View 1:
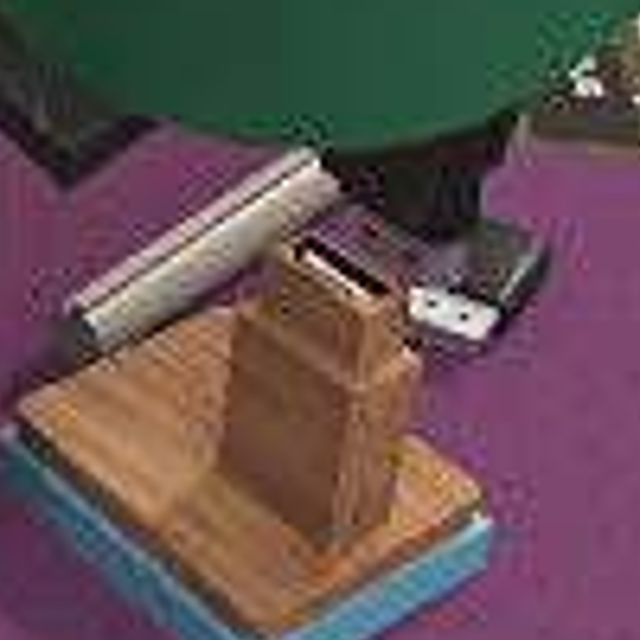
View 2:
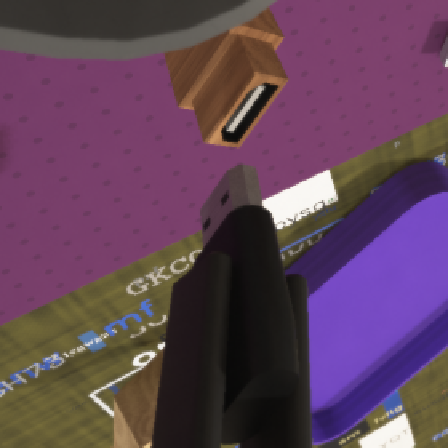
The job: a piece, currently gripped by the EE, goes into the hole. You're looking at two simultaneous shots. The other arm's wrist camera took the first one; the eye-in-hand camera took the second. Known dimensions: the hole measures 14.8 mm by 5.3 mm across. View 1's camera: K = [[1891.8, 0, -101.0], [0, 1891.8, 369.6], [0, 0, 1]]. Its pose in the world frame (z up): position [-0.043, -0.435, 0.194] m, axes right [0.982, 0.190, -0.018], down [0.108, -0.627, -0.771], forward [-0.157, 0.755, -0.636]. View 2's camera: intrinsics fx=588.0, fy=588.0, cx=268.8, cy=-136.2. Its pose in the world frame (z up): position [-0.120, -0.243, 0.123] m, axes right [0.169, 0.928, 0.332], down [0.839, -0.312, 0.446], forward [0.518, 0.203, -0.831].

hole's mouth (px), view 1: (337, 270)
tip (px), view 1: (403, 262)
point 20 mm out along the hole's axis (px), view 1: (359, 133)
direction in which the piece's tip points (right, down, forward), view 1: [0.16, 0.69, 0.70]
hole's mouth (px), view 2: (246, 112)
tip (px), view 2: (224, 191)
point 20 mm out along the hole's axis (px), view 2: (286, 217)
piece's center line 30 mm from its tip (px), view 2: (252, 400)
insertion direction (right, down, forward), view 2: [-0.33, -0.45, 0.83]
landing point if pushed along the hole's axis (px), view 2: (213, 152)
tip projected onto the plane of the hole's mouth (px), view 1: (394, 315)
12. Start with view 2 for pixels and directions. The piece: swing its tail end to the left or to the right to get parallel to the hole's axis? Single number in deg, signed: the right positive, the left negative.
7
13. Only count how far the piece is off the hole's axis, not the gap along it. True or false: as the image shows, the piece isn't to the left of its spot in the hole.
False
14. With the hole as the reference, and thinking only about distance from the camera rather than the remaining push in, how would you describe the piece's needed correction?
Closer to the camera
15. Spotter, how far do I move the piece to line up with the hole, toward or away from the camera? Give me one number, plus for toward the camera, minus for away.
+6.8 mm
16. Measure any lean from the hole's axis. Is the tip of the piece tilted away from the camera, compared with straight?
Yes
